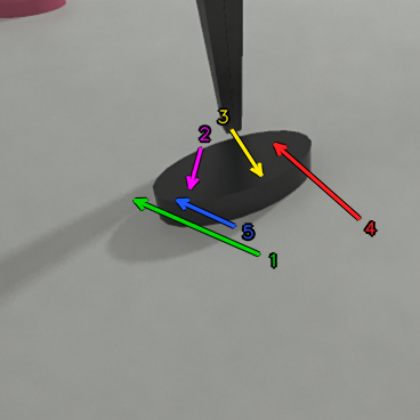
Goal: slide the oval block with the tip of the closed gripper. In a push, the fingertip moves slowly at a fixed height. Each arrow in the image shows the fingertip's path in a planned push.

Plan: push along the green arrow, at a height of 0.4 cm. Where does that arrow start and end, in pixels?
From [258, 254] to [135, 200]

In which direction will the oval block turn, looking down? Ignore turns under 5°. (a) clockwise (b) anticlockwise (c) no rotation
a
